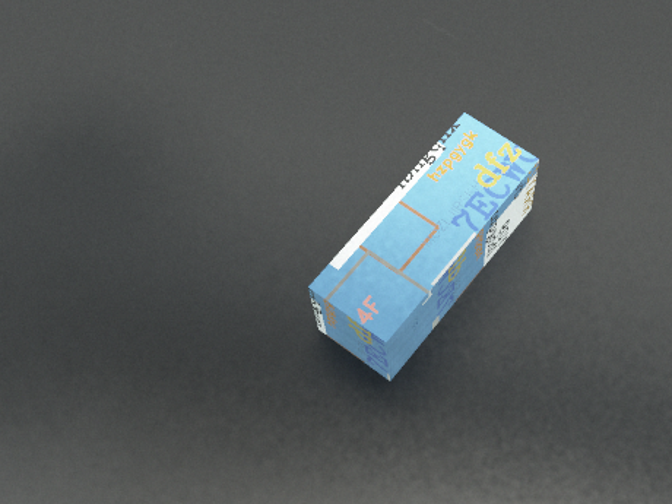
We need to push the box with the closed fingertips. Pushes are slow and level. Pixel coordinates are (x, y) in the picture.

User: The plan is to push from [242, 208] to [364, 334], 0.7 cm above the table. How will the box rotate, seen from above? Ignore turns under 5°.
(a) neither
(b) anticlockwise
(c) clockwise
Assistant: b
